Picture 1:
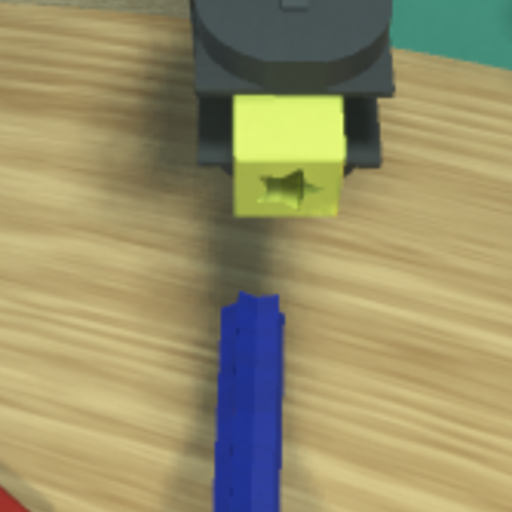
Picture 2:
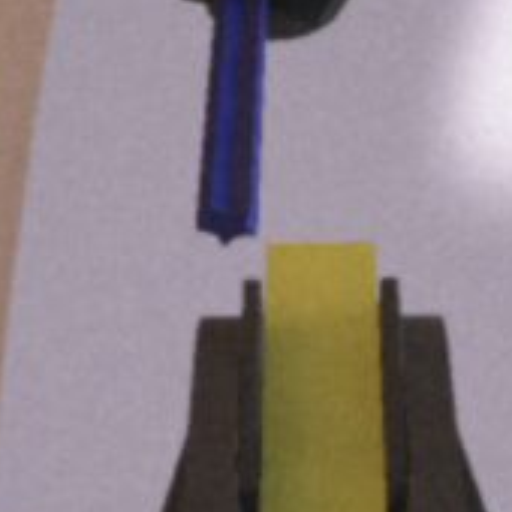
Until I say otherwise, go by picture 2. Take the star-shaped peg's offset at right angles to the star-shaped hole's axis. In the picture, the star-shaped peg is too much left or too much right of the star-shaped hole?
Too much left
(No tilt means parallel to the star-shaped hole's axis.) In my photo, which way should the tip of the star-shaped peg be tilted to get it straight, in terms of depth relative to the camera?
Away from the camera
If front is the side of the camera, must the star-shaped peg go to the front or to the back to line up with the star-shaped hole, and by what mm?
To the front, 4 mm.
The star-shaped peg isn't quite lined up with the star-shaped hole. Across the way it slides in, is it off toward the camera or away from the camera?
away
